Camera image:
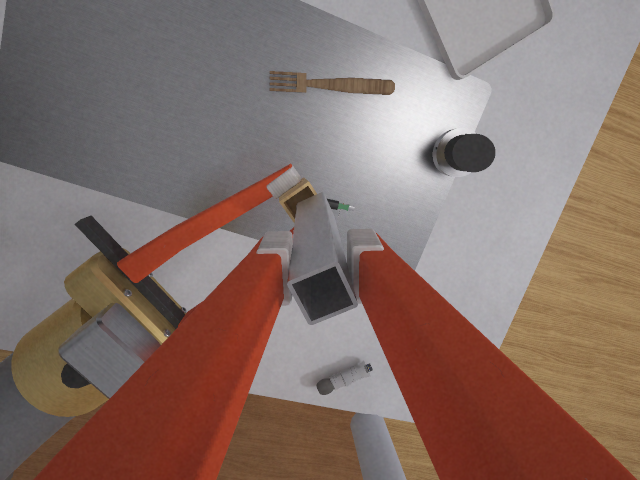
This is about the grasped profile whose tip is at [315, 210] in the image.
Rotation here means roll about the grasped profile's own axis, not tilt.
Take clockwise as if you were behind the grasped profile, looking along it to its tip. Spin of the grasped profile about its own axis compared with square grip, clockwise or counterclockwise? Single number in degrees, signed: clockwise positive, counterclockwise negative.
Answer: -23

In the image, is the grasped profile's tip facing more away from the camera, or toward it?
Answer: away
